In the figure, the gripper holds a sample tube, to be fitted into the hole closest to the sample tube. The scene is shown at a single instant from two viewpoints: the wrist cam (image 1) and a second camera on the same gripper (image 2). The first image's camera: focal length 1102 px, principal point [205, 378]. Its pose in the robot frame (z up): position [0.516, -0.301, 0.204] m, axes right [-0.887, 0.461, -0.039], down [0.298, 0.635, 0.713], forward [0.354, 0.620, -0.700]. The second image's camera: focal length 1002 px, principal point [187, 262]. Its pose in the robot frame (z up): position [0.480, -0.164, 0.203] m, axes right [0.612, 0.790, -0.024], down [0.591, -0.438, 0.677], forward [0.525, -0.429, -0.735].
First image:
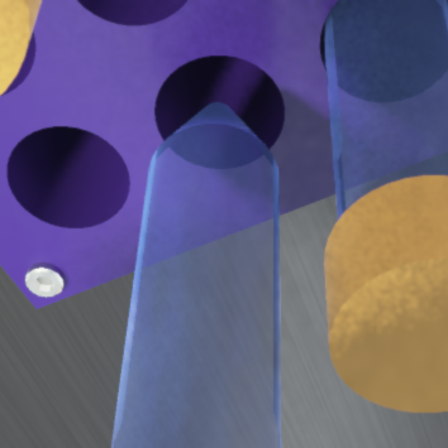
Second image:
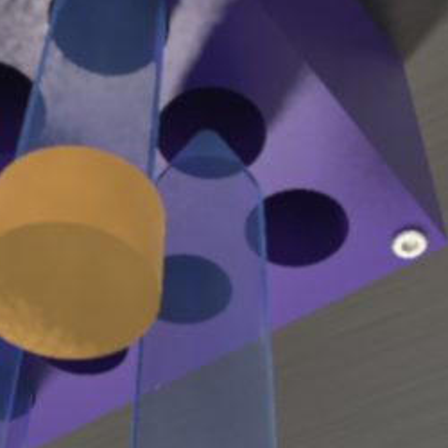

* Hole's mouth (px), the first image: [219, 114]
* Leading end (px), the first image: [217, 115]
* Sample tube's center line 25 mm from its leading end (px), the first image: [211, 220]
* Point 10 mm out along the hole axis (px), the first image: [217, 153]
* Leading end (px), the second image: [206, 141]
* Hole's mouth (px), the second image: [210, 134]
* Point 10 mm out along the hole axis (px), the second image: [210, 170]
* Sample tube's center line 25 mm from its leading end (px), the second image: [205, 238]
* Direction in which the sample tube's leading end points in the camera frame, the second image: [0.02, -0.68, 0.73]
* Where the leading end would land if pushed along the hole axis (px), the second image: [206, 136]
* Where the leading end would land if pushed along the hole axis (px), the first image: [217, 110]
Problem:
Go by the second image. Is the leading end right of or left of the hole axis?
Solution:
Left
